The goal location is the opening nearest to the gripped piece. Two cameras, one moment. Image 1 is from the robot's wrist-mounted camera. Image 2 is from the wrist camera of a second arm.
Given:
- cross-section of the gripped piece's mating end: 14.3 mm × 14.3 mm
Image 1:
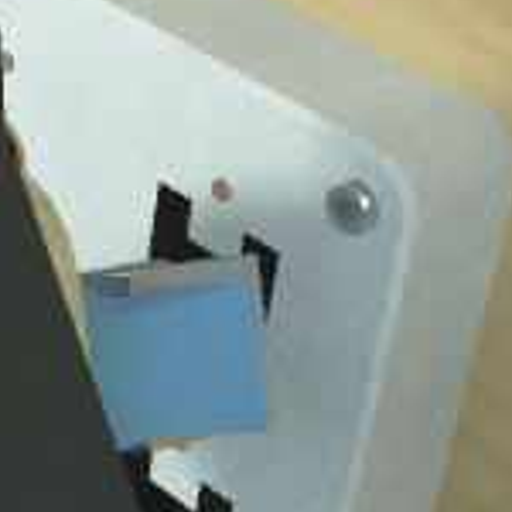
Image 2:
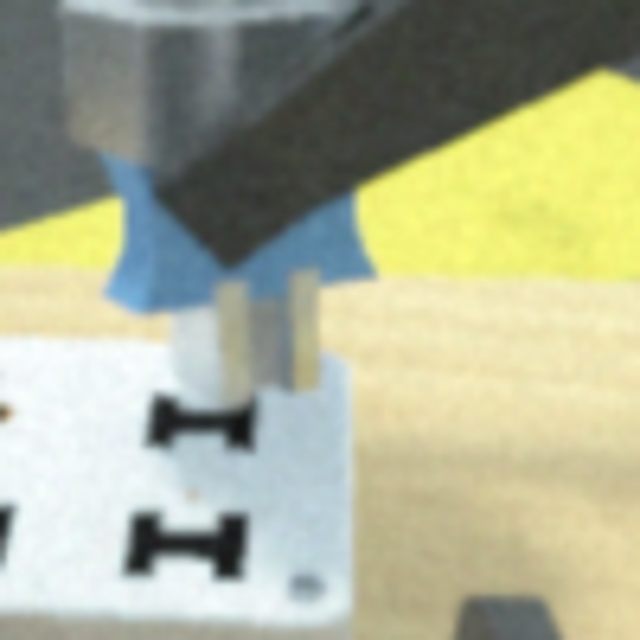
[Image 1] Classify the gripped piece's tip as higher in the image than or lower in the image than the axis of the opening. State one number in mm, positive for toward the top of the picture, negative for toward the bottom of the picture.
-4.4
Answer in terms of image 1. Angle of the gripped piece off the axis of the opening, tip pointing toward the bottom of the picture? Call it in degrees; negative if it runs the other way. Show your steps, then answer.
Tip at (207, 338)
10 mm back along its center line: (127, 354)
If it were straight, that would be at (125, 377)
The difference has a component of 20.6 px toward the top of the picture
At about 11.89 px/mm, that's 20.6 / 11.89 = 1.7 mm
Its back end leans asin(1.7 / 10) = 10° that way, so its tip points toward the bottom of the picture
Final answer: 10
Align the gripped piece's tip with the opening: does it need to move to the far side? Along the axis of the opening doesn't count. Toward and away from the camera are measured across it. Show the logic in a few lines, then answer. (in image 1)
Image 1: tip at (207, 338), opening at (206, 283)
Image 2: tip at (244, 385), opening at (201, 421)
Let g be the gap along the axis, d the offset away from image 1's camera, and s the offset downward in image 1
s ≈ 4.4 mm
In image 1 it looks 2.0 mm out along the axis: 0.75 g + 0.66 d - 0.01 s = 2.0
In image 2 it looks 4.6 mm out along the axis: 0.86 g - 0.36 d - 0.37 s = 4.6
Solving: g = 5.8 mm, d = -3.5 mm
Final answer: Yes
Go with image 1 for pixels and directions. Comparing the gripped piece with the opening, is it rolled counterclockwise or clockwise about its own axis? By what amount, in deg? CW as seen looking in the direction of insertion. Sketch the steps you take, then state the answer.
Across its tip, its midline runs from (198, 261) to (216, 415)
Matched to the opening, that would run from (229, 270) to (185, 404)
So it's rolled about 31° counterclockwise
Final answer: 31 degrees counterclockwise
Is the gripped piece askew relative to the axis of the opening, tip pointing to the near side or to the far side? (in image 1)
Far side
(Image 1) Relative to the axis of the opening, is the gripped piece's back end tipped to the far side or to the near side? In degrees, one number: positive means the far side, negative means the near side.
-8
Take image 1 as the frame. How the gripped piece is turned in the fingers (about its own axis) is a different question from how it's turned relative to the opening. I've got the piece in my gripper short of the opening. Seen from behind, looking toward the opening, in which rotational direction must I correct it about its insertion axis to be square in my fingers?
Clockwise
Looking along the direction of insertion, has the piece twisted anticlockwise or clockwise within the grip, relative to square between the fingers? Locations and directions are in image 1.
anticlockwise
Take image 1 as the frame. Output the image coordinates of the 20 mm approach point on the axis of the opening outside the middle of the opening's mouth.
(45, 358)
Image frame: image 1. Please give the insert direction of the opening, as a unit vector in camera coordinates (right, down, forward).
[0.79, -0.30, 0.54]
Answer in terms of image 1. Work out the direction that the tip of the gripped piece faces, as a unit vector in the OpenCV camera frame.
[0.78, -0.10, 0.61]
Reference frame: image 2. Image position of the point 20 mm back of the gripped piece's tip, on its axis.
(240, 234)
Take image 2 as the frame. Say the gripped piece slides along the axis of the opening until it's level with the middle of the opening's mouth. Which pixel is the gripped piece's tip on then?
(244, 424)
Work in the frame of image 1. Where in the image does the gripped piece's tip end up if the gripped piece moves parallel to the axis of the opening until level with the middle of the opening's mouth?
(252, 316)
